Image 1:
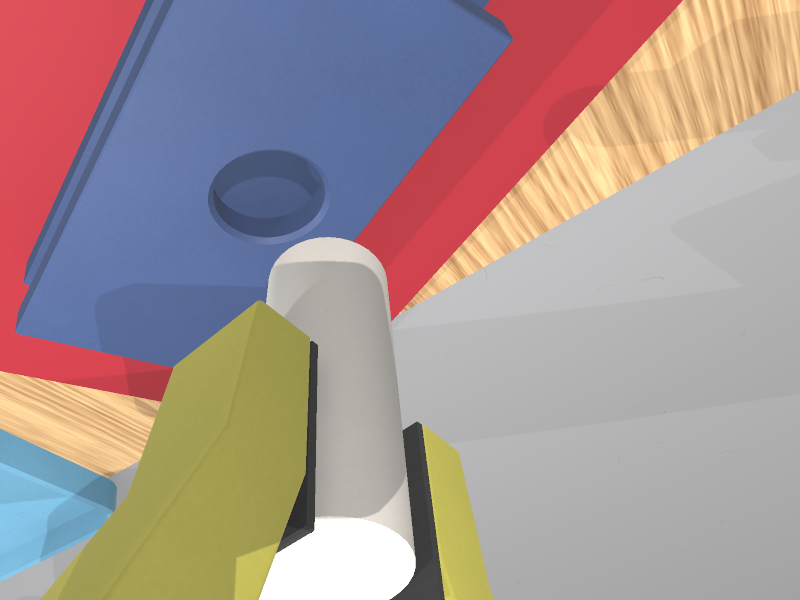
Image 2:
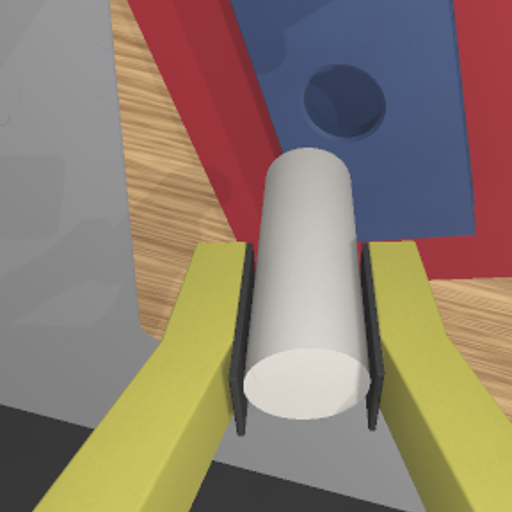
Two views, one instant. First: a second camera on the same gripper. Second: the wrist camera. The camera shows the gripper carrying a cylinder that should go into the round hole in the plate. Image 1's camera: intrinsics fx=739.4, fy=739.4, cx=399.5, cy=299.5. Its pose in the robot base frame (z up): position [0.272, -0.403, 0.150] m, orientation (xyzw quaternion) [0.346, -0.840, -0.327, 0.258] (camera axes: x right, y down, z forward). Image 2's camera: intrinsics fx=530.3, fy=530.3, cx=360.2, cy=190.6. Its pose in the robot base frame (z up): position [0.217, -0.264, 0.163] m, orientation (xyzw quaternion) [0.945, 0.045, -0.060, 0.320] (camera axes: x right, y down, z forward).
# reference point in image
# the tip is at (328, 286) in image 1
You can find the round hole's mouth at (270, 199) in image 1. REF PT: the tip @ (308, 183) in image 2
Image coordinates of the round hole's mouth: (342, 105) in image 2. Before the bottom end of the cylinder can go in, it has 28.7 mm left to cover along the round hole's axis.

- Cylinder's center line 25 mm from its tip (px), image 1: (328, 384)
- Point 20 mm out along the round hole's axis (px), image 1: (280, 267)
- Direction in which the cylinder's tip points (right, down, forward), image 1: [-0.07, -0.62, 0.78]
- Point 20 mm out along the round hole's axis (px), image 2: (329, 141)
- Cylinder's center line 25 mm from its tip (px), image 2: (308, 253)
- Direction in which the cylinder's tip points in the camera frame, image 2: [-0.07, -0.62, 0.78]
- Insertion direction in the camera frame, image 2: [0.14, -0.60, 0.79]
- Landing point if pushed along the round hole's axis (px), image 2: (329, 126)
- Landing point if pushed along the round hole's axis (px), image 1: (308, 186)
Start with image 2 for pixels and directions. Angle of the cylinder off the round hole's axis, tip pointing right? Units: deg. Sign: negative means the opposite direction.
-12
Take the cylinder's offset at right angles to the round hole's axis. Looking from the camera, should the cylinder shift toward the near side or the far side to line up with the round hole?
Near side
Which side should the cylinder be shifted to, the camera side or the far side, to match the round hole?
The camera side, 8 mm.
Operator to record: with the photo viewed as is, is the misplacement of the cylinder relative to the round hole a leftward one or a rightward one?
Leftward
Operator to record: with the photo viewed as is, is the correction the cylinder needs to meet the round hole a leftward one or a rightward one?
Rightward
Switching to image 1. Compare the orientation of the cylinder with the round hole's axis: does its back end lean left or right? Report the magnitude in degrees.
7° left
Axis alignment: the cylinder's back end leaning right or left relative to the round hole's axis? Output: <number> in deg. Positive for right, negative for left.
-7
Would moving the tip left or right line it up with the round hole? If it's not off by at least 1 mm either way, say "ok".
Left
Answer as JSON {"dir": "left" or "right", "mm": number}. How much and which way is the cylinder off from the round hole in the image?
{"dir": "right", "mm": 8}
